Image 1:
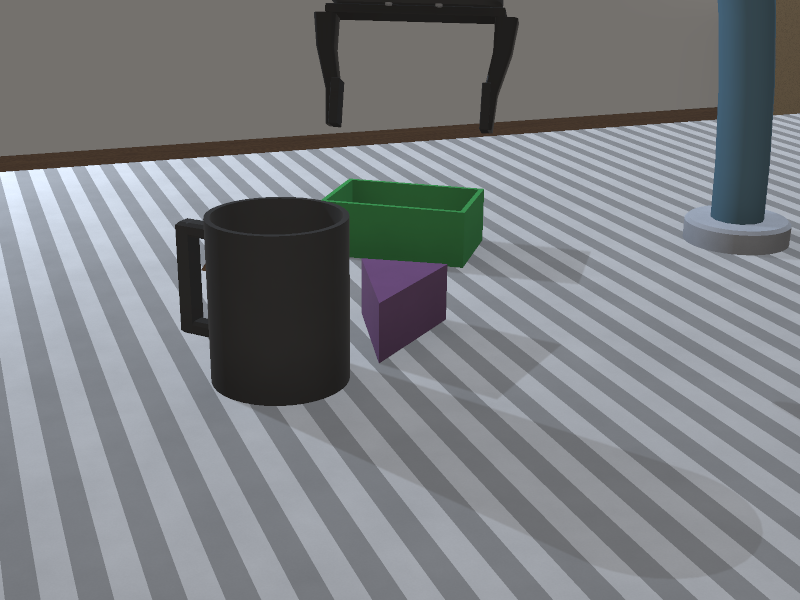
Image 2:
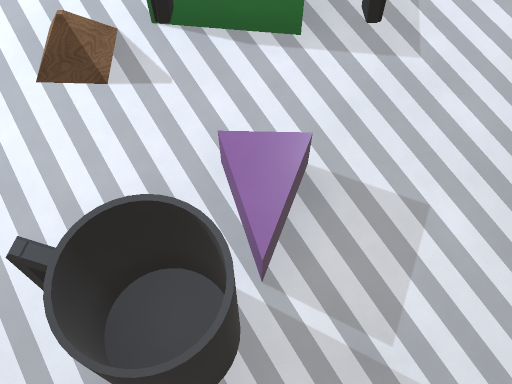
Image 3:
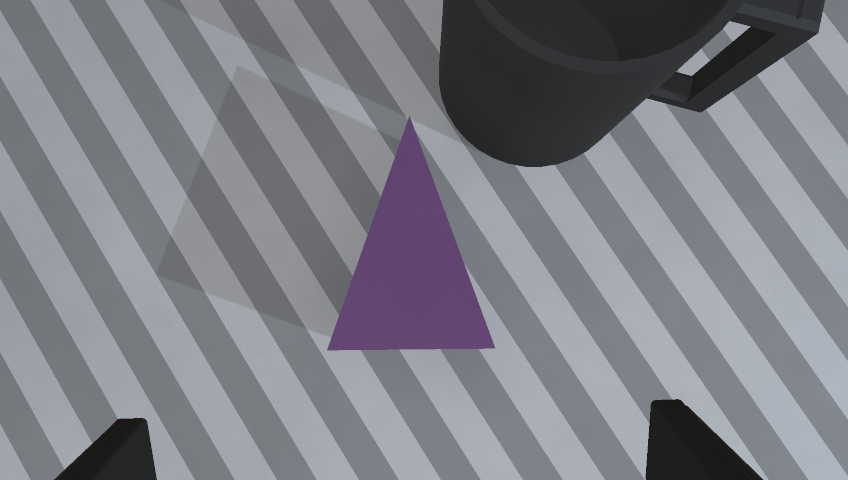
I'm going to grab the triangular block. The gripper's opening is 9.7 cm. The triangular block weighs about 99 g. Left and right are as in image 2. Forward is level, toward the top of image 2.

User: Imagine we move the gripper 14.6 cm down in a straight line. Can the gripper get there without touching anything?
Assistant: No.
